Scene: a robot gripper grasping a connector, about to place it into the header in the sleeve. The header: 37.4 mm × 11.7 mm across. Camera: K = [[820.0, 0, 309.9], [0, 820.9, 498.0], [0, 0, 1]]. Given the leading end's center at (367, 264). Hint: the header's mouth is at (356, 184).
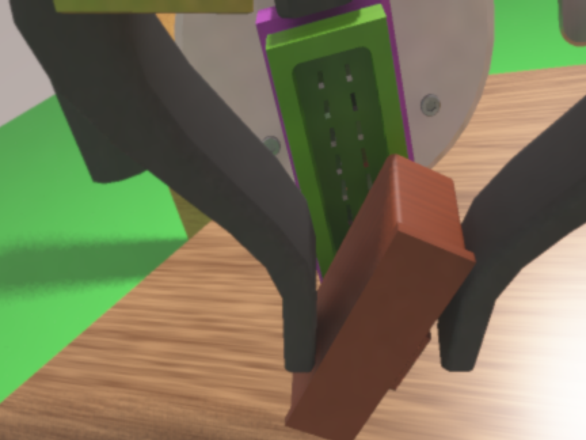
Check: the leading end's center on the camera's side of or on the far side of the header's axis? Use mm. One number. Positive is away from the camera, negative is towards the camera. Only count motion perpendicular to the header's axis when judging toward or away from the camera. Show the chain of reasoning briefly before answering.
Leading end at (367, 264), header at (356, 184)
Gap along the axis ≈ 4.0 mm
Pushed straight in, it lands at (366, 253)
Its miss has a component of 69.7 px away from the camera
Scale that way ≈ 6.1 px/mm
Offset = 69.7 / 6.1 = 11.4 mm
Final answer: 11.4
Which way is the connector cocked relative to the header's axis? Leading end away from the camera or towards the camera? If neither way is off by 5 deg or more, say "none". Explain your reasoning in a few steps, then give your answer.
Leading end at (367, 264)
20 mm back along its center line: (370, 345)
If it were straight, that would be at (377, 324)
The difference has a component of 20.2 px away from the camera
At about 6.18 px/mm, that's 20.2 / 6.18 = 3.3 mm
Its tail end leans asin(3.3 / 20) = 9° that way, so its leading end points towards the camera
Final answer: Towards
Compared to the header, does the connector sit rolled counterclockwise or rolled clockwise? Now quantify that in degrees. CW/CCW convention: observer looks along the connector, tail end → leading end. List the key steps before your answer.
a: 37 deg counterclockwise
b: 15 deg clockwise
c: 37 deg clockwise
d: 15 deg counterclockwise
Across its leading end, its midline runs from (336, 252) to (397, 276)
Matched to the header, that would run from (334, 270) to (401, 257)
So it's rolled about 37° clockwise
Final answer: c
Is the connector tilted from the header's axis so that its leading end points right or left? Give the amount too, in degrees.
Right, 4 deg
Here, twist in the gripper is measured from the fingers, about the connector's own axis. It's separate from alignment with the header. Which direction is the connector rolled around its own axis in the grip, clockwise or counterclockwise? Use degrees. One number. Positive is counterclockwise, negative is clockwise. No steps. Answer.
-23
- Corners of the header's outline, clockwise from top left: (289, 65), (370, 43), (411, 285), (344, 300)
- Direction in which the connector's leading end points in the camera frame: [0.02, -0.77, 0.64]
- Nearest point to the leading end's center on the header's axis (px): (357, 194)
